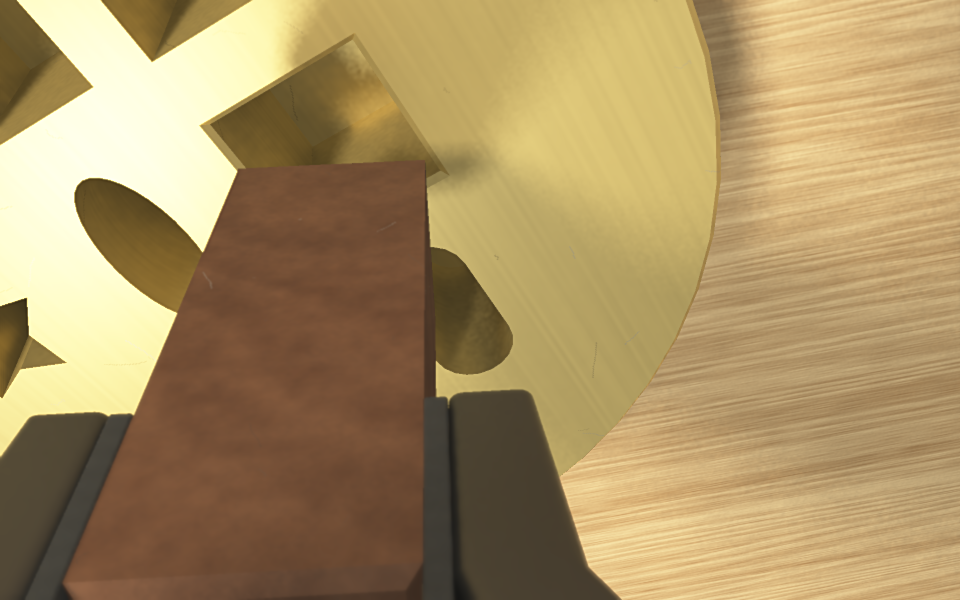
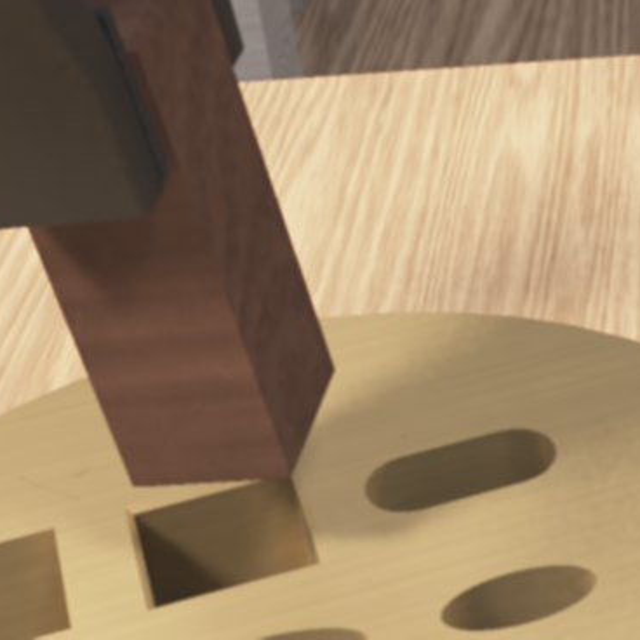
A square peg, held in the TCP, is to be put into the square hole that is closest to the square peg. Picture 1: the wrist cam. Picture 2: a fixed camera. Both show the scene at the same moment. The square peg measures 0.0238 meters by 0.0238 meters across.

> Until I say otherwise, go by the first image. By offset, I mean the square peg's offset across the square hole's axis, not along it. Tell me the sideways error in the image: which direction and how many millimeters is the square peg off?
Right, 2.0 mm

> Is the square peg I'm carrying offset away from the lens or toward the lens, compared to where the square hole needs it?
It's offset away from the lens.

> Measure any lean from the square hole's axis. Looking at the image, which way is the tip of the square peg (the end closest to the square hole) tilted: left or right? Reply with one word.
right

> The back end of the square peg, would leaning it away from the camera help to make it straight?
Yes

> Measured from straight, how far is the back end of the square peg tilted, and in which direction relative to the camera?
5.1°, toward the camera

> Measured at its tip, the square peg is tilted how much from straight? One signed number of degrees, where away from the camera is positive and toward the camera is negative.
+5.1°

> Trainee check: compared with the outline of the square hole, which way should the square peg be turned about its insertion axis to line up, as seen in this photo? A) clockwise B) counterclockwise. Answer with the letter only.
B
